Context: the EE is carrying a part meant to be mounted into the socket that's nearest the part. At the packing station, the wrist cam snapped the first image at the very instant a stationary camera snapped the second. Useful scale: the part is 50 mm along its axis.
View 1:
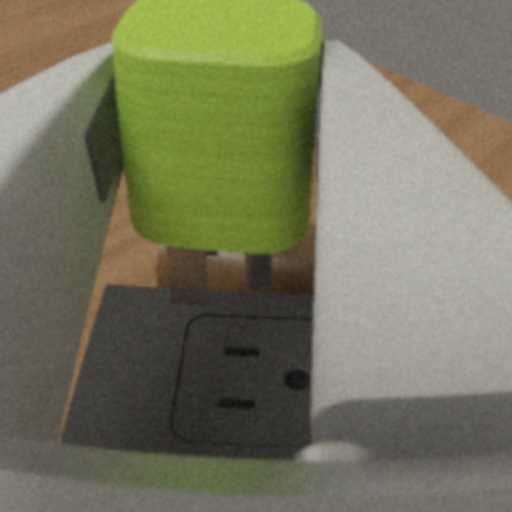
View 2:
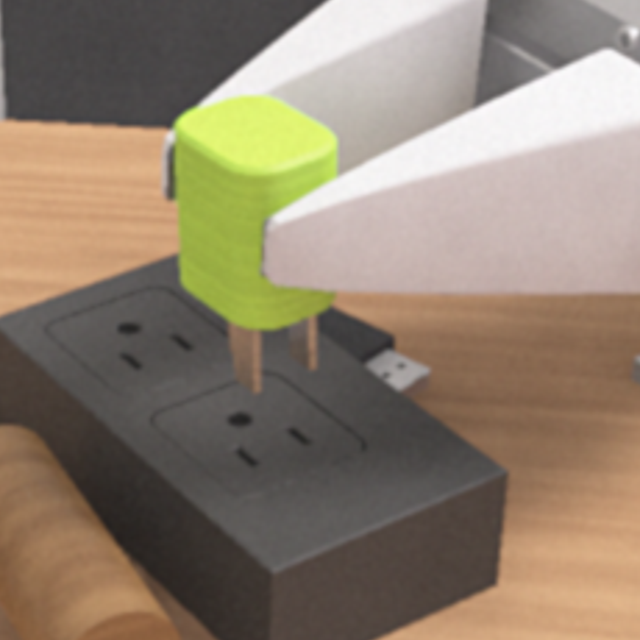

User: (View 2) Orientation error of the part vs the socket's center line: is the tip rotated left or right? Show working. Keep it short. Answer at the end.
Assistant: Tip at (259, 363)
30 mm back along its center line: (256, 225)
If it were straight, that would be at (262, 226)
The difference has a component of 6.3 px left
At about 5.51 px/mm, that's 6.3 / 5.51 = 1.1 mm
Its tail end leans asin(1.1 / 30) = 2° that way, so its tip points right
So: Right

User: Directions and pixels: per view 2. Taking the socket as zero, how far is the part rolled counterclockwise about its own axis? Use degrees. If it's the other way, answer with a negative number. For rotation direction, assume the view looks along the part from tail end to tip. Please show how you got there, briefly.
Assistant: Across its tip, its midline runs from (228, 375) to (290, 351)
Matched to the socket, that would run from (228, 375) to (289, 351)
So it's rolled about 0°
So: 0

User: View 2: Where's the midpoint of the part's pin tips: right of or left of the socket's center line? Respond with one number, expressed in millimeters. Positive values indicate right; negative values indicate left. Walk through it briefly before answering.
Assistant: Tip at (259, 363), socket at (256, 432)
Gap along the axis ≈ 22.1 mm
Pushed straight in, it lands at (257, 457)
Its miss has a component of 1.2 px right
Scale that way ≈ 5.12 px/mm
Offset = 1.2 / 5.12 = 0.2 mm
So: 0.2

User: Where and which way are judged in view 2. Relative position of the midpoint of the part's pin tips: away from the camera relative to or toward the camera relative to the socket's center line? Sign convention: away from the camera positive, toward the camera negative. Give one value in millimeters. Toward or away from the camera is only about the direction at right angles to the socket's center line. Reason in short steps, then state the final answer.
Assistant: View 2: tip at (259, 363), socket at (256, 432)
View 1: tip at (224, 279), socket at (266, 377)
Let g be the gap along the axis, d the offset away from view 2's camera, and s the offset to the right in view 2
s ≈ 0.2 mm
In view 2 it looks 13.1 mm out along the axis: 0.81 g + 0.58 d = 13.1
In view 1 it looks 17.6 mm out along the axis: 0.6 g - 0.54 d - 0.59 s = 17.6
Solving: g = 22.1 mm, d = -8.3 mm
So: -8.3
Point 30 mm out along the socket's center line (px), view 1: (260, 268)
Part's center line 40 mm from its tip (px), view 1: (219, 80)
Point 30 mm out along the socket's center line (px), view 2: (259, 304)
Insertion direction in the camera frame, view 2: [0.05, 0.84, 0.54]
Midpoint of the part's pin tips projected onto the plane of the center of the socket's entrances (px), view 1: (233, 356)

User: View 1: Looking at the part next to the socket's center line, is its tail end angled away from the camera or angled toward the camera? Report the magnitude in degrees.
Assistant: Away, 1 degree
